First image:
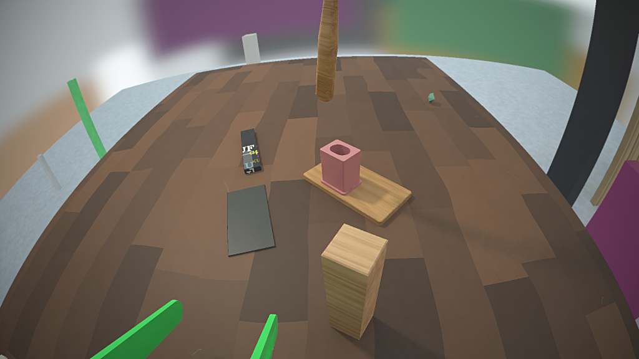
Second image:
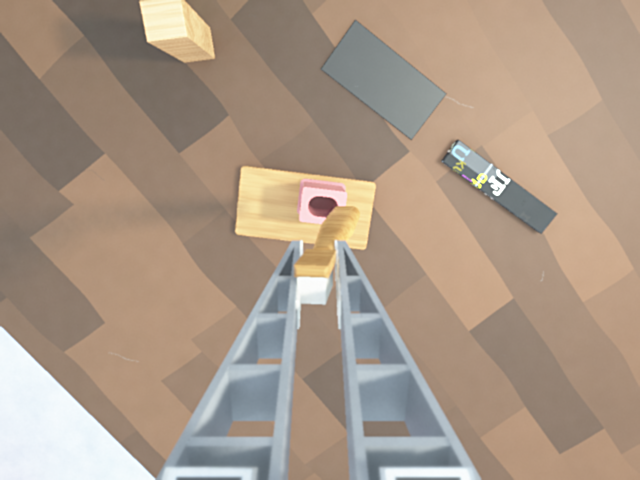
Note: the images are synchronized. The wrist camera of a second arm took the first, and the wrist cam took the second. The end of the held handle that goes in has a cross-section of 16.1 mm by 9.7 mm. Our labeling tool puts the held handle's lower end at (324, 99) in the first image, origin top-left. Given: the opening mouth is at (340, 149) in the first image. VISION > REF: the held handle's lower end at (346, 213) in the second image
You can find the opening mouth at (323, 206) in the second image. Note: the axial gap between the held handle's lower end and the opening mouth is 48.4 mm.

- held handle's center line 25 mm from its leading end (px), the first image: (325, 72)
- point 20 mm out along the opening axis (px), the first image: (339, 130)
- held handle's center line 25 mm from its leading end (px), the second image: (342, 219)
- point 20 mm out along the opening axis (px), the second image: (324, 211)
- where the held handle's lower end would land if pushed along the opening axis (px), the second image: (340, 201)
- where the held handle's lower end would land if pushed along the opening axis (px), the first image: (327, 147)

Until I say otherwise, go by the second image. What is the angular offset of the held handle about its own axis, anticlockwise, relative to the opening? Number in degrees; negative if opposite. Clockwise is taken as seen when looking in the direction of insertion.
8

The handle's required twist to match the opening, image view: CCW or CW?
CW

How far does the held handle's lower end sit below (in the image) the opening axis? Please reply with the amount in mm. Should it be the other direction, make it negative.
-3.9

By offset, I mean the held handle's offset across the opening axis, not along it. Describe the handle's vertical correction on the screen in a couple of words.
Move it down

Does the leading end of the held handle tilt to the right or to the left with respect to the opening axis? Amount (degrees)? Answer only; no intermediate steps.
right, 10°

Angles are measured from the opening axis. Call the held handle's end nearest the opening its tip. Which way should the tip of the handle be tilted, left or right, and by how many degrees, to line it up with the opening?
Left, 10 degrees

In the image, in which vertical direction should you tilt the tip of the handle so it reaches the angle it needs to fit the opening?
Up

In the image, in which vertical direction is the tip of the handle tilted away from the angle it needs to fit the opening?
Down
